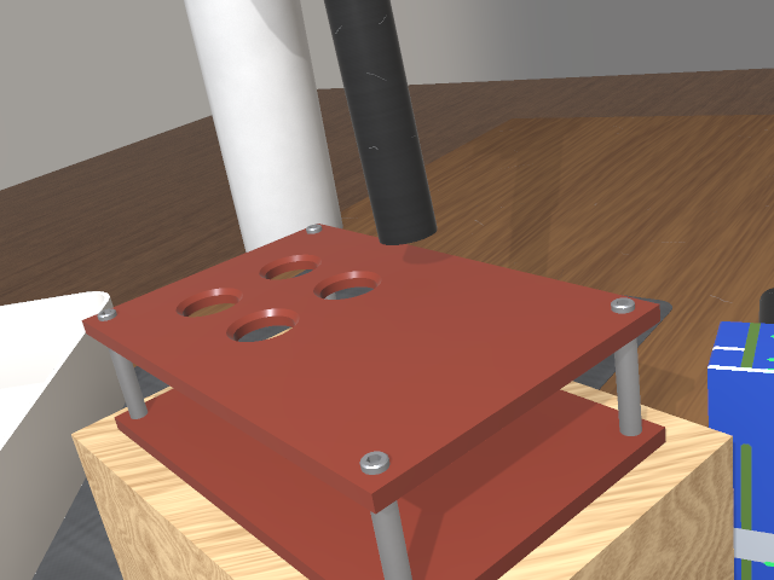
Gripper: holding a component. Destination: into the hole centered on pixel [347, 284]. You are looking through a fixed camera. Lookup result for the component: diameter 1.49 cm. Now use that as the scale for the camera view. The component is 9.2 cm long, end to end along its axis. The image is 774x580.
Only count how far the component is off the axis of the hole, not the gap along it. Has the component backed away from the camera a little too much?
No

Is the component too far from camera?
No

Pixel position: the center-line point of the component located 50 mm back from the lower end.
(364, 32)

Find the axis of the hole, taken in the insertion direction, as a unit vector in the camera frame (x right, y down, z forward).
[0.17, 0.91, 0.38]

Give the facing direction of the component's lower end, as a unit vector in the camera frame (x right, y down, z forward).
[0.22, 0.92, 0.32]

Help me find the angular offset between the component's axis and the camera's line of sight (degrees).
74°

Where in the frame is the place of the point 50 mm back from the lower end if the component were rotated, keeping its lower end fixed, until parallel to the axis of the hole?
(374, 31)

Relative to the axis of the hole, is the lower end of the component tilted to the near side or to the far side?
near side

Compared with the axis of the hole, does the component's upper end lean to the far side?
yes

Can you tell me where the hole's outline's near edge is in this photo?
(348, 296)

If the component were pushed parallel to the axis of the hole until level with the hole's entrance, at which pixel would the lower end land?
(416, 283)

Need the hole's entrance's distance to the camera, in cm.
22.5 cm

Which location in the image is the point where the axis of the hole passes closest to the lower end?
(338, 237)

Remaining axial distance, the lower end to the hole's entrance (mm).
13.4 mm

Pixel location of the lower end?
(408, 234)

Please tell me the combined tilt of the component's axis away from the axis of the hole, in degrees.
4°
